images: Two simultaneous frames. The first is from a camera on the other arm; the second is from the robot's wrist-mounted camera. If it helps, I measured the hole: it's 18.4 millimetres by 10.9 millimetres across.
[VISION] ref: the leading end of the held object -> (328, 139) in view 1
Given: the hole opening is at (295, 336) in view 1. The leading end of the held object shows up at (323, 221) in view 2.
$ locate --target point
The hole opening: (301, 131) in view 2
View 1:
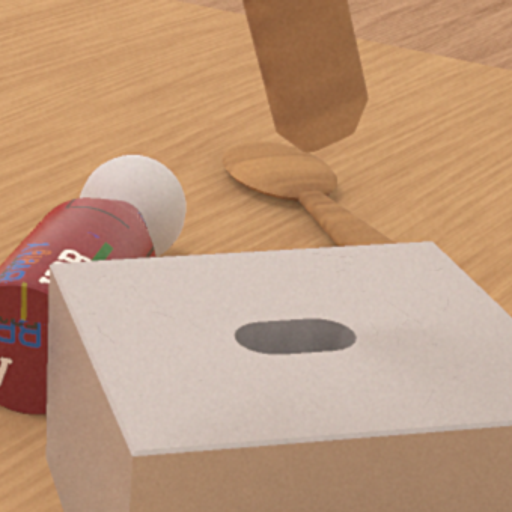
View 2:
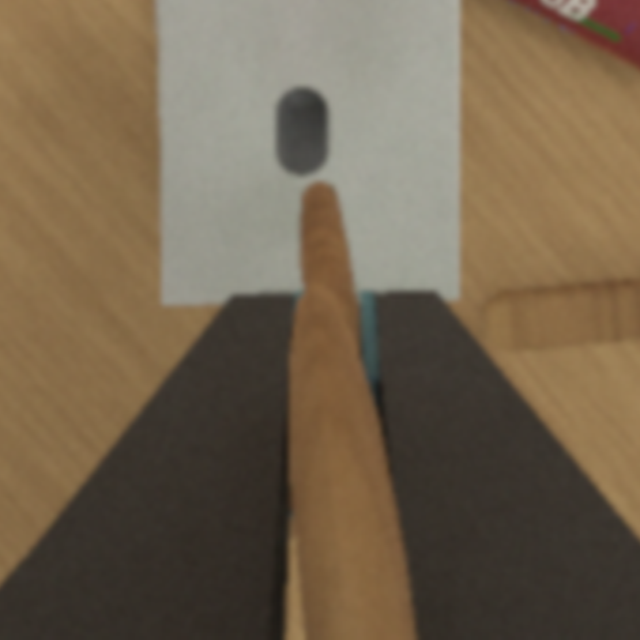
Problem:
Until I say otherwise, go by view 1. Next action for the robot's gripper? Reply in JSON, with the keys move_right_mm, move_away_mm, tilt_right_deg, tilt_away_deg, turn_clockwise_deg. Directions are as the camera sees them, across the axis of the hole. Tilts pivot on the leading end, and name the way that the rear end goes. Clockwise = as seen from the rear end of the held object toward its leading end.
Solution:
{"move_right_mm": -1.3, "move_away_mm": -5.1, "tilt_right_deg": 18, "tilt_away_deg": 7, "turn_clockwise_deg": 9}

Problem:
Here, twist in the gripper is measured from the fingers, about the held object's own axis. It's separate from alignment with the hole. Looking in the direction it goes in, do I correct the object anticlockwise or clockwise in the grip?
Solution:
clockwise
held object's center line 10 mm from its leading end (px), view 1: (312, 74)
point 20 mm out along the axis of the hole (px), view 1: (310, 210)
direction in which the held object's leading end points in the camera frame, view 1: [0.32, 0.80, 0.51]
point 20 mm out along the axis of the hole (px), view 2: (299, 179)
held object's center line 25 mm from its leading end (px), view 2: (325, 249)
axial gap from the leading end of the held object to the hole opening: 28.8 mm
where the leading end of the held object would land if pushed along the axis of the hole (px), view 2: (323, 146)
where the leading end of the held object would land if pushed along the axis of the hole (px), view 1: (305, 322)

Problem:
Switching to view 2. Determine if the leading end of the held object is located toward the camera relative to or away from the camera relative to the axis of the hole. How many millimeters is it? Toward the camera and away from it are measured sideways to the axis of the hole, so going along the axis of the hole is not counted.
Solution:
3.0 mm away
